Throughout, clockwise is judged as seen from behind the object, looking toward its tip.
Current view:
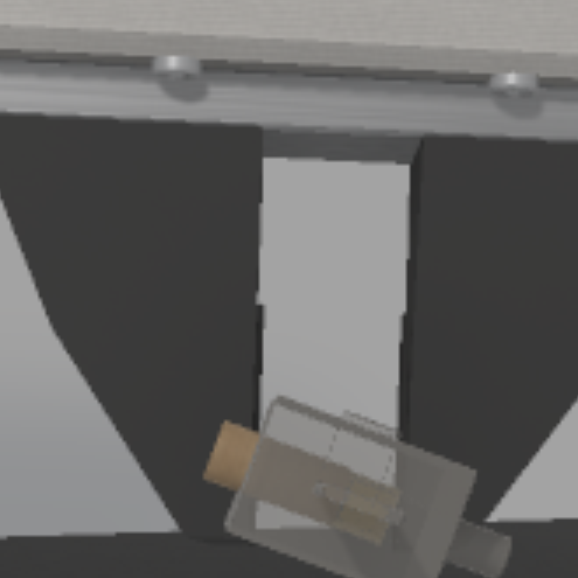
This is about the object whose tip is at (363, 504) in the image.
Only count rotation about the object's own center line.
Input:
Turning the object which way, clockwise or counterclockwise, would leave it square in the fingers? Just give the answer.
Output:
Clockwise
